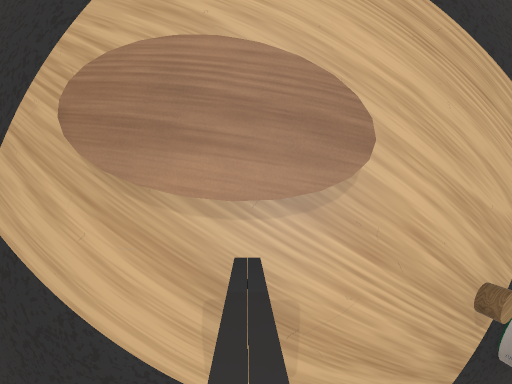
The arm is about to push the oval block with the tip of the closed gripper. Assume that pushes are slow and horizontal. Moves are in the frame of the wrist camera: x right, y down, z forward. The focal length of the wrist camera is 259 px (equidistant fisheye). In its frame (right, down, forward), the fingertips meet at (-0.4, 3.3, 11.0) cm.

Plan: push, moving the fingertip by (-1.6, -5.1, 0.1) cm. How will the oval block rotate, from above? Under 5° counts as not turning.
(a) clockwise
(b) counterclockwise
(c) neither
c

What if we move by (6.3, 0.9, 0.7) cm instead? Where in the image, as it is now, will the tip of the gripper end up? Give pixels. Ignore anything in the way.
(374, 274)

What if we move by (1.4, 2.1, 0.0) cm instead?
(279, 309)
